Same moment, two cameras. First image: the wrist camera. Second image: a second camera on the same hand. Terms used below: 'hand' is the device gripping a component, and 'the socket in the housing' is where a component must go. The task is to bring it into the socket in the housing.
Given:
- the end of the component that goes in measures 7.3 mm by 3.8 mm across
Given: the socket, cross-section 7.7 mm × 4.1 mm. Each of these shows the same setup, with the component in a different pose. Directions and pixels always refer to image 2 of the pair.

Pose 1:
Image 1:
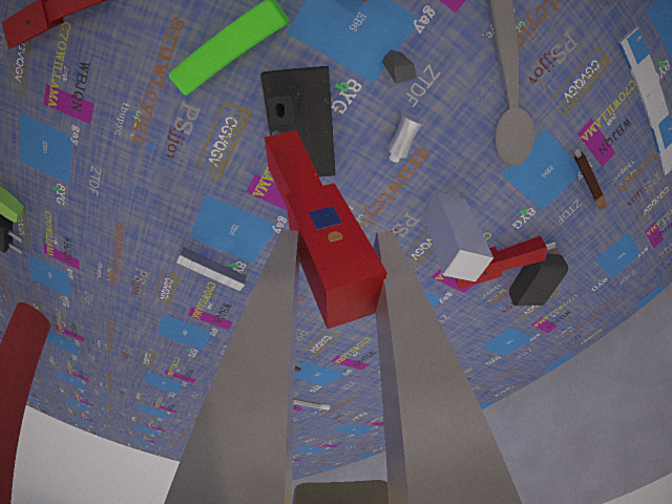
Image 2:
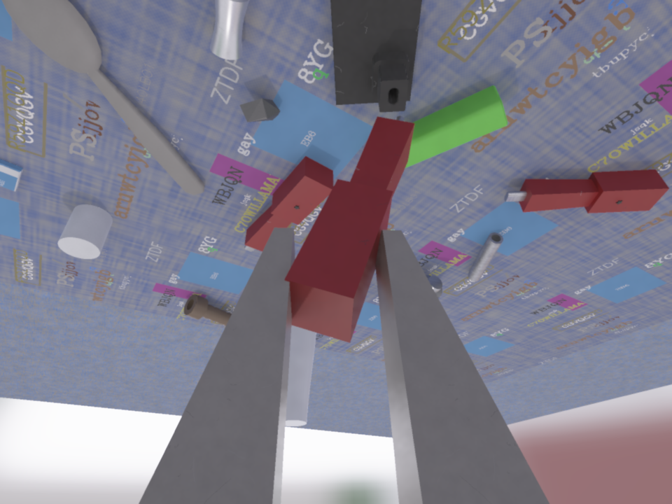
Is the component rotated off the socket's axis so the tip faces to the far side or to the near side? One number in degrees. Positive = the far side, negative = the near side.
11.7
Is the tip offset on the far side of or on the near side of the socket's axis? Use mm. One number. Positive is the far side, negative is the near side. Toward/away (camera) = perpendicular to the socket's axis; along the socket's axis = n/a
-3.8
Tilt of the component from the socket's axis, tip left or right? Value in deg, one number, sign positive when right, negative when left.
17.3
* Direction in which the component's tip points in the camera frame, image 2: [0.32, -0.71, 0.63]

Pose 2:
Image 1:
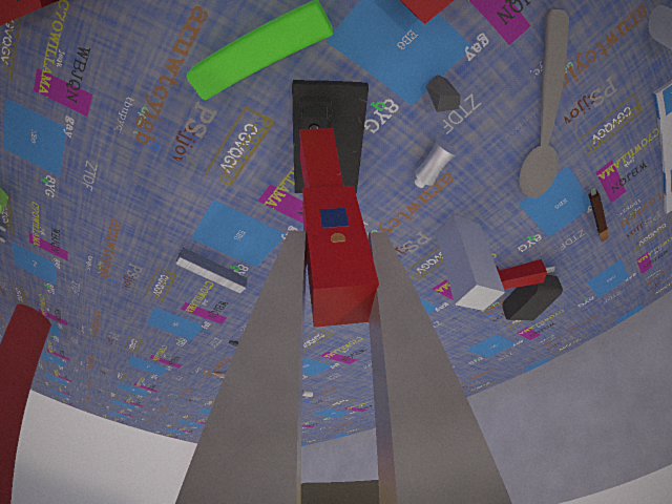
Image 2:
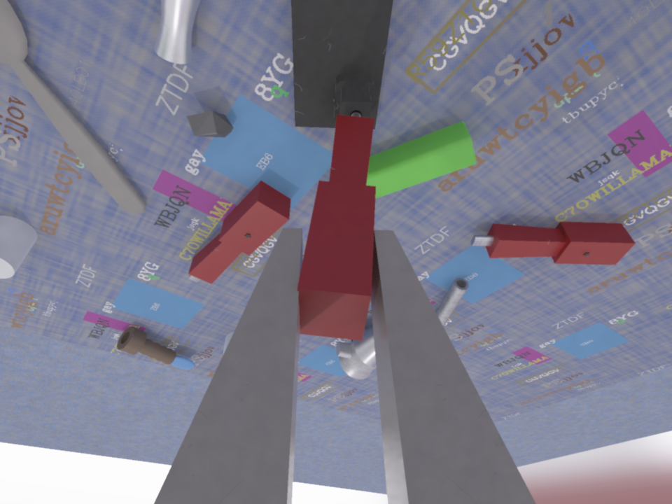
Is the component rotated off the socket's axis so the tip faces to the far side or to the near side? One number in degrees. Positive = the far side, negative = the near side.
1.8
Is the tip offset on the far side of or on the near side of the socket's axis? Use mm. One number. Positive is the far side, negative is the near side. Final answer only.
0.1
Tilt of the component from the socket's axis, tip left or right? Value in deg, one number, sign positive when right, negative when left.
6.4
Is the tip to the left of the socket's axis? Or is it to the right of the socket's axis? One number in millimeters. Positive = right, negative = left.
0.1
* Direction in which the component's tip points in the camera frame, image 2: [0.10, -0.74, 0.67]
